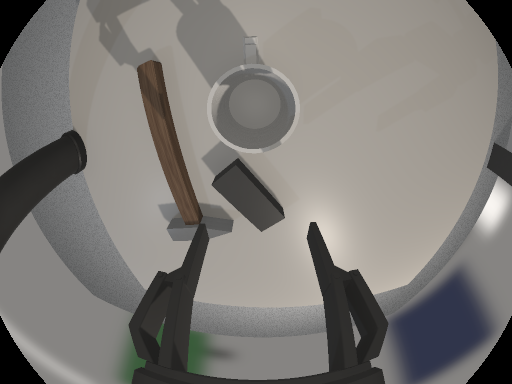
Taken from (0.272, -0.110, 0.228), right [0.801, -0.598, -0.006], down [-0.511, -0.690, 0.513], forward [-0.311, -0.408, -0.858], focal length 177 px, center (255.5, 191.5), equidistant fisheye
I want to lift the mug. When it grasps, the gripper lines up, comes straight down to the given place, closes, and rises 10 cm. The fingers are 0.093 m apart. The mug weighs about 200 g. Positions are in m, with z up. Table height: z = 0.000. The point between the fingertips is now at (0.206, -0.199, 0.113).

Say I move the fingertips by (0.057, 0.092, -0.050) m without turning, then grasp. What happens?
It's held firmly, and lifts cleanly.
